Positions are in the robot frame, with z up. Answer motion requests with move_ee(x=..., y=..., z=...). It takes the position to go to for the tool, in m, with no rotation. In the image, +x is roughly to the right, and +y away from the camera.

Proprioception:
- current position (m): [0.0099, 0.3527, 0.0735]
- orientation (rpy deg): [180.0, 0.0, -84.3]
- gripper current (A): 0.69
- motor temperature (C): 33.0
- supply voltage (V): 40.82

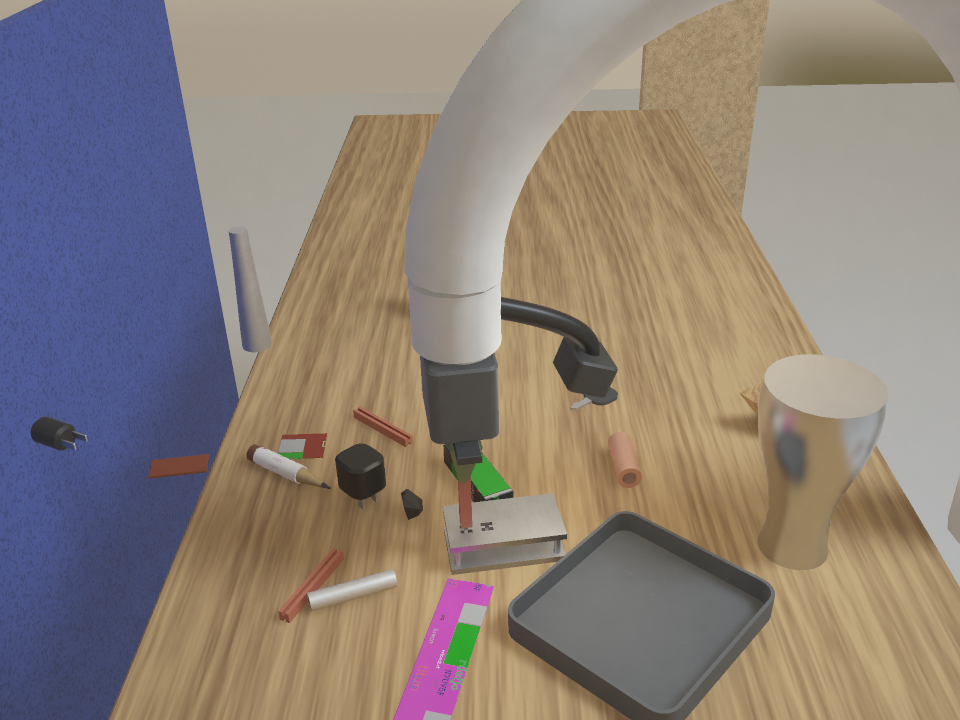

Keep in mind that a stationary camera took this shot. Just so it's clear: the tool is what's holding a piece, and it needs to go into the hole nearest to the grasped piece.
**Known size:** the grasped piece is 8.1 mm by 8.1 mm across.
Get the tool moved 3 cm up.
move_ee(x=0.0099, y=0.3527, z=0.1035)
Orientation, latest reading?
[180.0, 0.0, -84.3]
